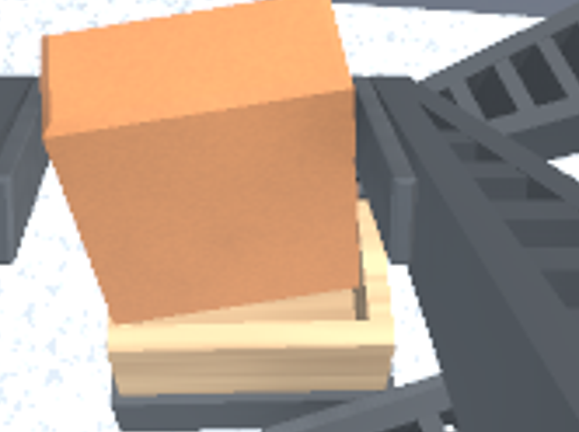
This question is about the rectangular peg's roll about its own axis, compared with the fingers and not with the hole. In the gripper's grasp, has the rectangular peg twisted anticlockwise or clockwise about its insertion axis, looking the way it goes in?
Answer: Anticlockwise
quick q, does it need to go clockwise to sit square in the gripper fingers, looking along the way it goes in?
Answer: yes
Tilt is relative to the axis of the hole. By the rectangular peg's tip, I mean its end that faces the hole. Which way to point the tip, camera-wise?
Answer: Away from the camera.
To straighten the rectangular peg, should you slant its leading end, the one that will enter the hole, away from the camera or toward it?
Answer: away
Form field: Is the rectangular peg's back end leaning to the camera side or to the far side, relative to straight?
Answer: The back end leans 5° to the far side.
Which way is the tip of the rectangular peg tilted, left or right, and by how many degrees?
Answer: Right, 4 degrees
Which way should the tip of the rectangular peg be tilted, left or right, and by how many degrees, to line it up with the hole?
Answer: Left, 4 degrees
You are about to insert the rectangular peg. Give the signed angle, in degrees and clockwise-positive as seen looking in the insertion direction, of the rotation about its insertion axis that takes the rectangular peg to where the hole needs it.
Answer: +6°
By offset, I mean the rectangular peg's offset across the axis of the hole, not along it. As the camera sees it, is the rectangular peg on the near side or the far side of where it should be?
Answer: the near side
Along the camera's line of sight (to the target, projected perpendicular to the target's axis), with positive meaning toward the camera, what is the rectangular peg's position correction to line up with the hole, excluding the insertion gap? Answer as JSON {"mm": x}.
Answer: {"mm": -3.3}
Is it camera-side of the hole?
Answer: Yes.
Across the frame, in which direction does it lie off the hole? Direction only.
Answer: left
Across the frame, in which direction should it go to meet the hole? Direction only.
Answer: right
